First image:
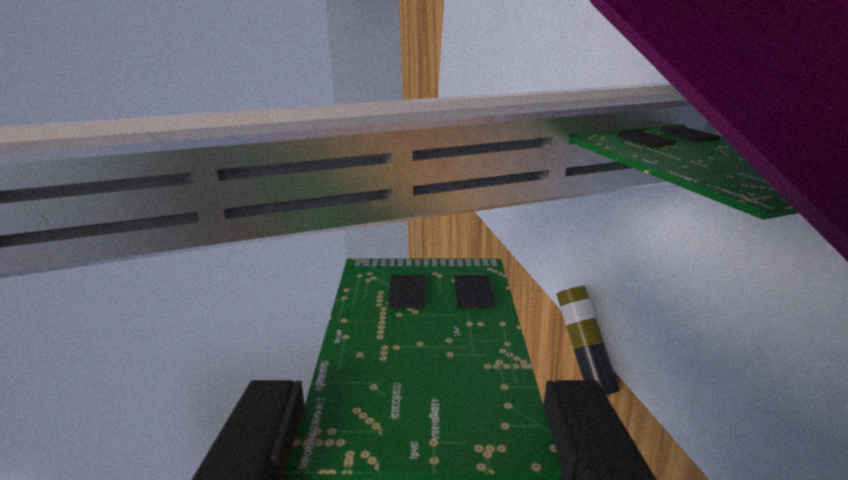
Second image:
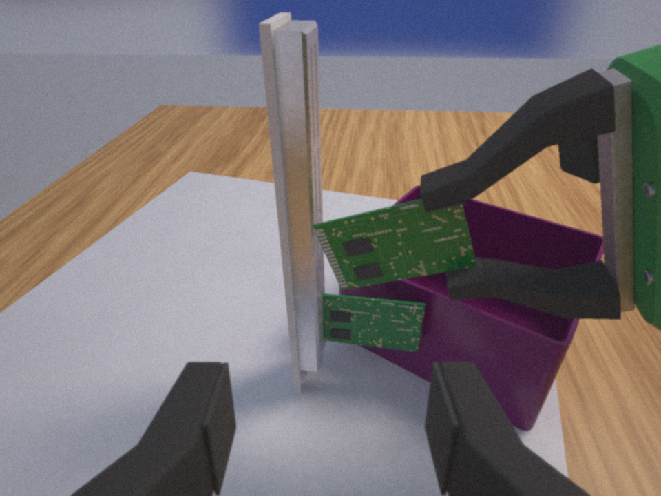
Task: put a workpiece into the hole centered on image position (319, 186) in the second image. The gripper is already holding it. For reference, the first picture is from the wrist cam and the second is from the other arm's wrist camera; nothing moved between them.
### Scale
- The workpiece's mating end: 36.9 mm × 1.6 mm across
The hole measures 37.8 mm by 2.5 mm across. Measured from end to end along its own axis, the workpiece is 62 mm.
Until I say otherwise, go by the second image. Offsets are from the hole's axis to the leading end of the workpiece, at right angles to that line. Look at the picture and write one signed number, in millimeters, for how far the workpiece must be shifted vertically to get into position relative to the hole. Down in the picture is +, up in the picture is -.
-33.1 mm
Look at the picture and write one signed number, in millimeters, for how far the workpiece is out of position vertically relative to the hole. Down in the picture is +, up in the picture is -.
+33.1 mm
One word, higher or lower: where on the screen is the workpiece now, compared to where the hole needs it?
lower
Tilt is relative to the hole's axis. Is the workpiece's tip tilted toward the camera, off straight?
No.
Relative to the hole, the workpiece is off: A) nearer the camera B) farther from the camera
A
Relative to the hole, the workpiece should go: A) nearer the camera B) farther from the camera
B
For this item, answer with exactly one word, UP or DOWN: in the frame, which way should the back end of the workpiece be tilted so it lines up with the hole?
DOWN
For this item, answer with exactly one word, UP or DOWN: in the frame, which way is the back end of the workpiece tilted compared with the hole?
UP
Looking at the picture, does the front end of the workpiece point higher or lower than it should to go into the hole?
lower
